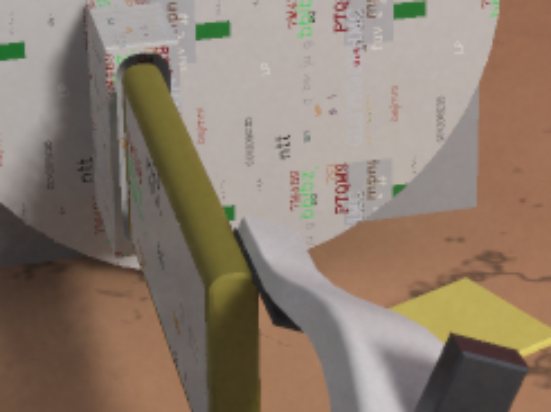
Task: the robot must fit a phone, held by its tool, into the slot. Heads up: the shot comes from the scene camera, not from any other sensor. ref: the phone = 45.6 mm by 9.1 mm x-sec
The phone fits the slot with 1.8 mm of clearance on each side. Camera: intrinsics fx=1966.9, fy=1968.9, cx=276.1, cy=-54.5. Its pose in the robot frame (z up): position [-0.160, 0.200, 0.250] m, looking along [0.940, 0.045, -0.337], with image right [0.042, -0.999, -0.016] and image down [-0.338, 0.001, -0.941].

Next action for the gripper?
It's lined up and straight, so slide it straight in.

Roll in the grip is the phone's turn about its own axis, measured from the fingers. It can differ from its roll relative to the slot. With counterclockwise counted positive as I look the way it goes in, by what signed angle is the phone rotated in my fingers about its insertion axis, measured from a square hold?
24°

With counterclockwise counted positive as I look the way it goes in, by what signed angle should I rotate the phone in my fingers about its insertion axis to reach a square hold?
-24°

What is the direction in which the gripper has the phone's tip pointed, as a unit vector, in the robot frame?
[0.96, 0.27, 0.00]

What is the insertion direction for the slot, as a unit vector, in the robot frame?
[0.96, 0.27, 0.00]

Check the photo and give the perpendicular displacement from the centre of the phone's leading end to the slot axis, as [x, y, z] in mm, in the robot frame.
[0.2, -0.8, -0.4]

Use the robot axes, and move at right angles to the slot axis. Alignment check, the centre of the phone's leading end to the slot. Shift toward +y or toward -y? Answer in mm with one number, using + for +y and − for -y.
-0.8

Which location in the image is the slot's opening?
(146, 151)

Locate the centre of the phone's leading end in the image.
(144, 154)

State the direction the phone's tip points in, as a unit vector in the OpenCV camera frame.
[-0.23, -0.32, 0.92]

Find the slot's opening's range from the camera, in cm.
45.7 cm

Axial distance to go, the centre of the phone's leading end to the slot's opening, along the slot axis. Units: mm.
2.5 mm

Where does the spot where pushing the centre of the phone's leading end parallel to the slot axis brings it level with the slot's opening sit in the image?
(142, 150)
